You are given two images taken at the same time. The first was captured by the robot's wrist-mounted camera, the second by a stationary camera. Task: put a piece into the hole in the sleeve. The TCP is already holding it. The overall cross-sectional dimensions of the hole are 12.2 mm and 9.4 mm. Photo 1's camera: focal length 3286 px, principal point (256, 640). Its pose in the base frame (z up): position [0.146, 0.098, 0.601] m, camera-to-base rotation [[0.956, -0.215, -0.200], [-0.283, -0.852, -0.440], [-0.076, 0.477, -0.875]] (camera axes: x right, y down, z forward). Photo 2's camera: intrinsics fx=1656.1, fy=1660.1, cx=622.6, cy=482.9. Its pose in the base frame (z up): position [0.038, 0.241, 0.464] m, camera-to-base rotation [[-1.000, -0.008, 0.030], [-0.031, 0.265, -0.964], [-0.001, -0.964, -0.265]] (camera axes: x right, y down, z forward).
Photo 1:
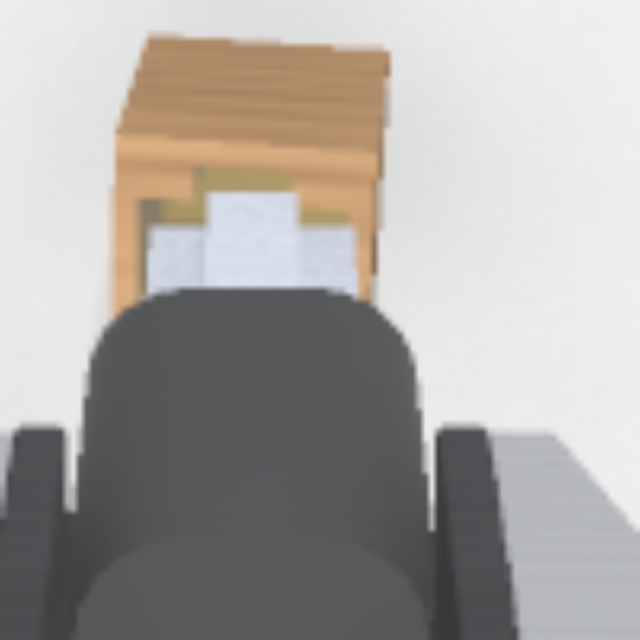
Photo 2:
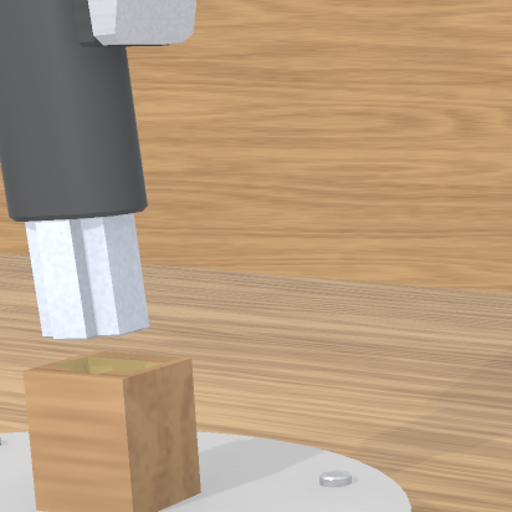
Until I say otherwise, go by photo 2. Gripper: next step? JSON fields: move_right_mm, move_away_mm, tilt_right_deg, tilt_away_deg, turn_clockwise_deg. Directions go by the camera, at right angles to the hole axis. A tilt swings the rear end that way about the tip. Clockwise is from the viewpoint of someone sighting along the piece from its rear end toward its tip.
{"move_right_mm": 1.2, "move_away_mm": -0.1, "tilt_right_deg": 3, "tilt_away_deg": -3, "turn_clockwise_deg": 2}
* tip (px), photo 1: (252, 279)
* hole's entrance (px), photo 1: (241, 262)
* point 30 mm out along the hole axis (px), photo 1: (193, 484)
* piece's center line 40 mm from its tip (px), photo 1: (251, 609)
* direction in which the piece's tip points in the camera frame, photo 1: [0.00, -0.48, 0.88]
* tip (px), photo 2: (96, 333)
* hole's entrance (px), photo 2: (108, 364)
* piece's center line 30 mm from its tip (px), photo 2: (61, 94)
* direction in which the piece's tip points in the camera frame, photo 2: [0.07, 0.97, 0.24]
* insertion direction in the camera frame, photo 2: [0.00, 0.96, 0.27]
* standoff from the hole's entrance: 4.1 mm
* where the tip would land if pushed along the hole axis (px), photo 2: (99, 364)
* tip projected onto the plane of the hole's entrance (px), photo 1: (257, 252)
